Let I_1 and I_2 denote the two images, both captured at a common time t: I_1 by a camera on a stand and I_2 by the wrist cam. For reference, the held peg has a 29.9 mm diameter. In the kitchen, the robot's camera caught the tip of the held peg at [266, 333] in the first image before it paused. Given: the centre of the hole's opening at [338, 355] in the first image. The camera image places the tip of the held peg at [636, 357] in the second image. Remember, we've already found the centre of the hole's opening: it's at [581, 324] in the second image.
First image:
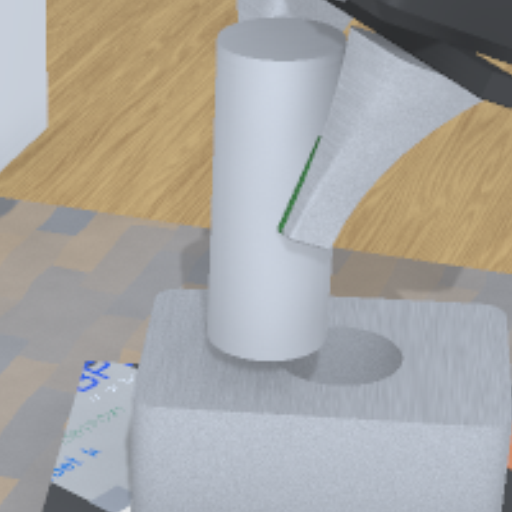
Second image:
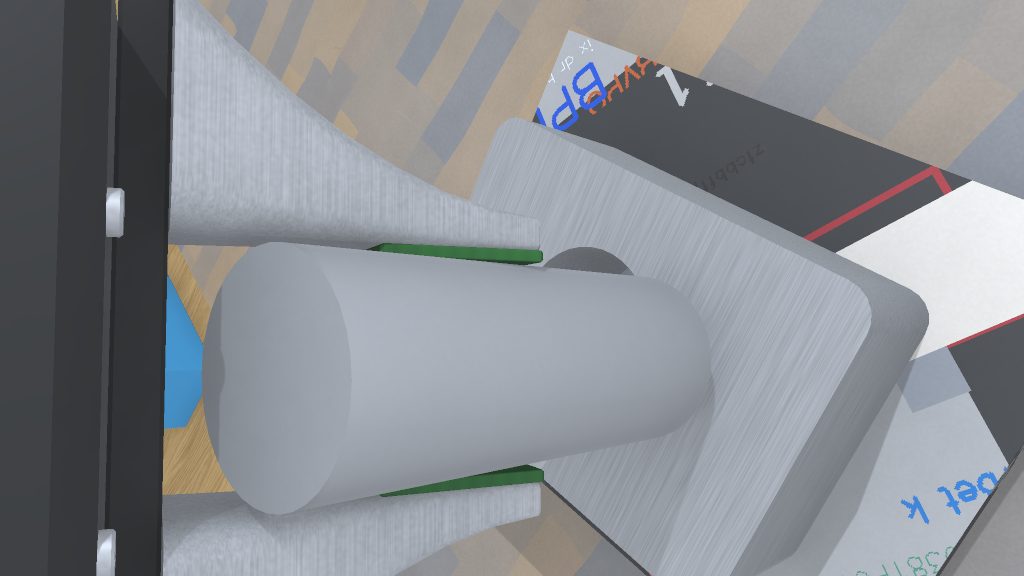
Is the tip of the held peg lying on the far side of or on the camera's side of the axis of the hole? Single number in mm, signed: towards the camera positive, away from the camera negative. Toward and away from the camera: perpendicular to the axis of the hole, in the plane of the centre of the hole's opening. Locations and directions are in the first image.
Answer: +2.8
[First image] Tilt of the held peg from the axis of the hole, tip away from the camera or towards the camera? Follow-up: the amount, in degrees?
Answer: 0°
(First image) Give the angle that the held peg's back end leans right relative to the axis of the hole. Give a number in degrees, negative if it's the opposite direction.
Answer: 0
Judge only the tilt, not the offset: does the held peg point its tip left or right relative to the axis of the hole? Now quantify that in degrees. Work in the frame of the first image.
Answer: 0°
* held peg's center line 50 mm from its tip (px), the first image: [276, 145]
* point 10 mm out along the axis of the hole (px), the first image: [341, 319]
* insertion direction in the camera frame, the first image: [0.03, 0.83, 0.56]
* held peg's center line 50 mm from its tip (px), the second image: [439, 367]
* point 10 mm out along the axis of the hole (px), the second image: [551, 324]
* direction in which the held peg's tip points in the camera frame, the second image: [0.66, 0.04, 0.75]
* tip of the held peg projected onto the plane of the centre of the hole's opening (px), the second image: [655, 356]
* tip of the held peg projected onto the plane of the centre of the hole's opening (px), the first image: [265, 357]
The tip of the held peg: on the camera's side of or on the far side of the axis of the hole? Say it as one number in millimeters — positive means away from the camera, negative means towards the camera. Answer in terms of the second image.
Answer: -17.3
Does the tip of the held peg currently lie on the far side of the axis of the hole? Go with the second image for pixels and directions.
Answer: no
